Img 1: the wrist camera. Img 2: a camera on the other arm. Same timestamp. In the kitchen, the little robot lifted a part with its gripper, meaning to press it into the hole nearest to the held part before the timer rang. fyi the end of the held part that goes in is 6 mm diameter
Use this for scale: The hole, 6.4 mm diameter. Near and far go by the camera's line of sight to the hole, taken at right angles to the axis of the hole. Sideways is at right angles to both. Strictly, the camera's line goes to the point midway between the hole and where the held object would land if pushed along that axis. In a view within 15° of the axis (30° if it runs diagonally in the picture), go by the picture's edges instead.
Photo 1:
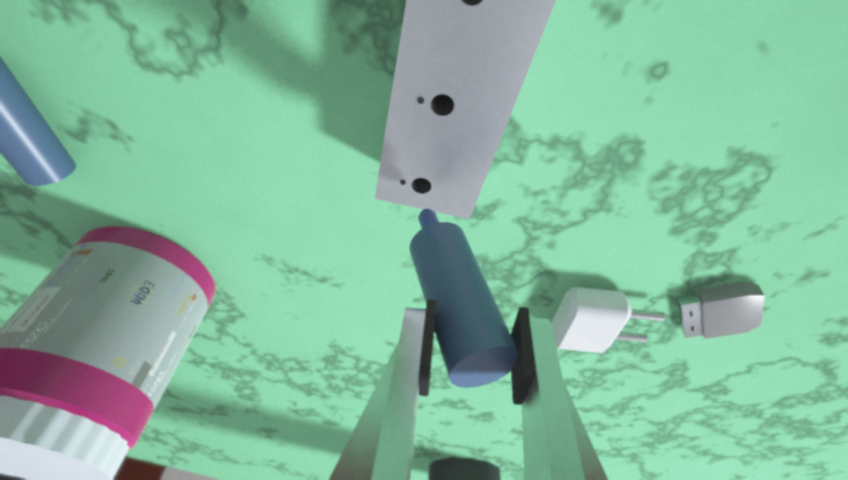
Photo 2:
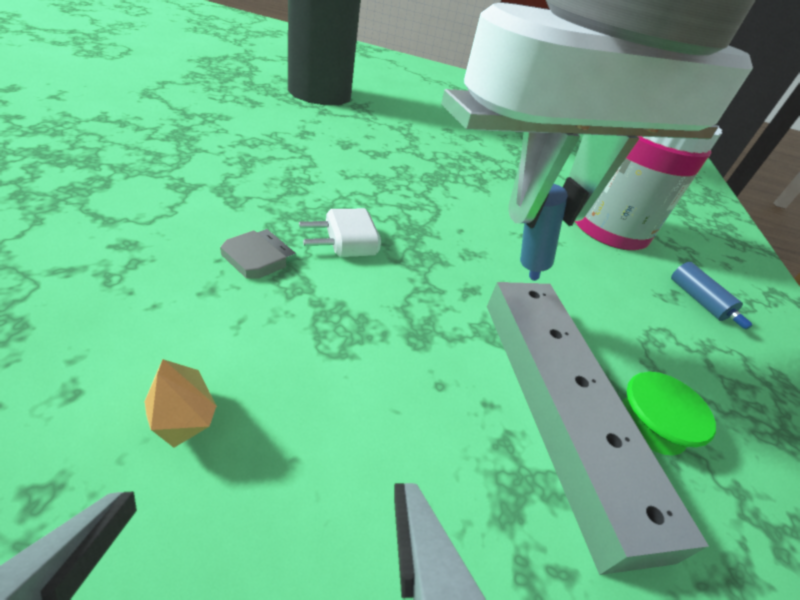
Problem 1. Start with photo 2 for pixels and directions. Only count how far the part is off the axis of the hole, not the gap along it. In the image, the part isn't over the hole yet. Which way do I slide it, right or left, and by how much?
Right, 4.1 mm

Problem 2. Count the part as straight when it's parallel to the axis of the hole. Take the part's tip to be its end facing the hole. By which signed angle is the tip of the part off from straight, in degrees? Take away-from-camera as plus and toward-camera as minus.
+15.6°

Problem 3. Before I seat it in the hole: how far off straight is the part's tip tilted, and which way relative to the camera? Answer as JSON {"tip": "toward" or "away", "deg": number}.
{"tip": "away", "deg": 15.6}

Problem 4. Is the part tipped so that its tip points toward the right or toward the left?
Its tip points toward the right.

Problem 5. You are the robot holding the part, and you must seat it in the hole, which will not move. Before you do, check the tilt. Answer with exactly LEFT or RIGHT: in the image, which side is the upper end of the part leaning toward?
LEFT
